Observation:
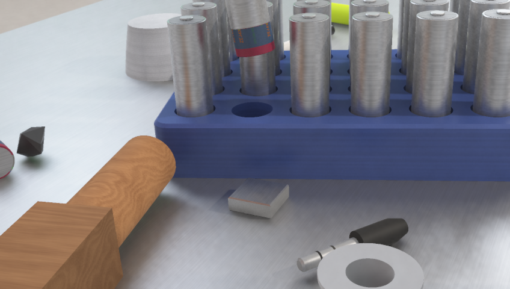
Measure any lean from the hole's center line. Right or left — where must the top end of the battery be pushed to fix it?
It must be pushed to the right.
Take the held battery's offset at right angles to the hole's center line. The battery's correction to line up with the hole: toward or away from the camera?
Away
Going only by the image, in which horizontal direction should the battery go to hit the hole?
Leftward
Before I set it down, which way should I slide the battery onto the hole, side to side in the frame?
Left
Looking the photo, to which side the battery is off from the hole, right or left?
Right
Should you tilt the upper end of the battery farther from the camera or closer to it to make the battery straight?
closer
